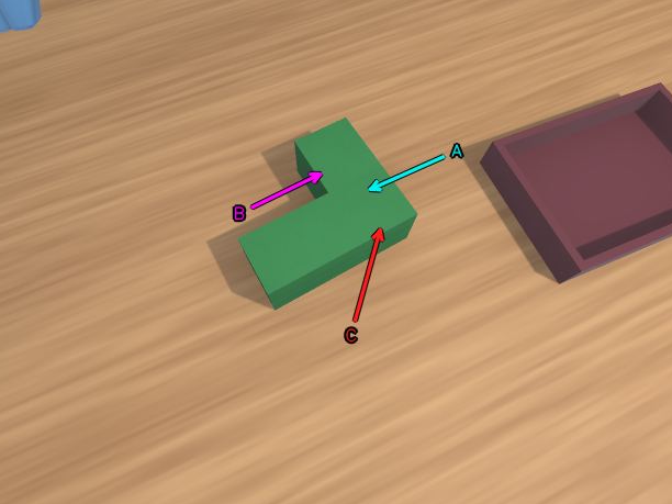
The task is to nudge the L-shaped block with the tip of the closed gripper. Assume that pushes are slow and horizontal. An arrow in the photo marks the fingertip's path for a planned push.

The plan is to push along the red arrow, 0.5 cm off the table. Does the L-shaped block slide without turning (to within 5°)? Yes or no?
No
